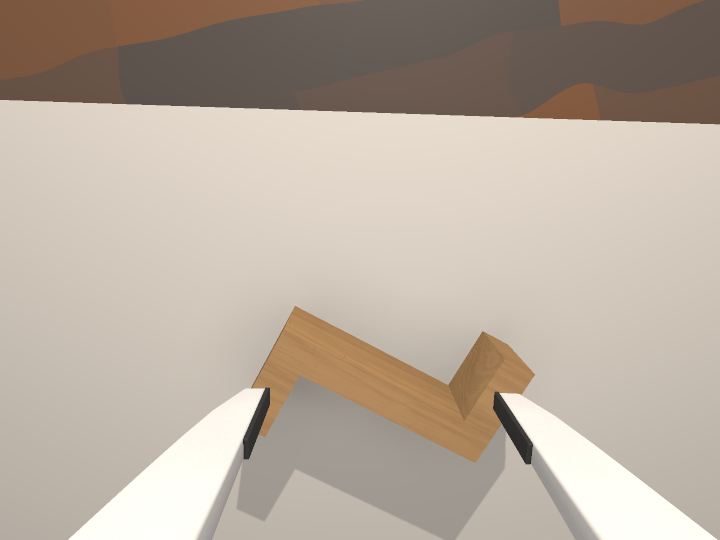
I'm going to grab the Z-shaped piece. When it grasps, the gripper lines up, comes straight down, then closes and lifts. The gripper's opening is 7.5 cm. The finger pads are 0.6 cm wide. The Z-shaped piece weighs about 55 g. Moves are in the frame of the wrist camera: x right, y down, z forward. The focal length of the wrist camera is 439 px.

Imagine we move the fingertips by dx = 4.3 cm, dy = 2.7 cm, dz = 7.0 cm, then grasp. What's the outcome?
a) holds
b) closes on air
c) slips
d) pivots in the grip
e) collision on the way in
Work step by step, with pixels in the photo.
Open fingertips: (386, 410) and (538, 413)
Their height above the table: 1.2 cm
Way in: clear.
The fingers overlap it by 2.2 cm from their tips.
They meet a corner or a slope.
That's too steep for friction to hold.
Answer: c

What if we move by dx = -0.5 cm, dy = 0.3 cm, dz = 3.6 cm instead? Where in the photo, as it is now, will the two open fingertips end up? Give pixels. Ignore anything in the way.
(276, 378) and (455, 381)

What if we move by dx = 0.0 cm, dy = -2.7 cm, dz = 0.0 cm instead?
(270, 315) and (493, 320)
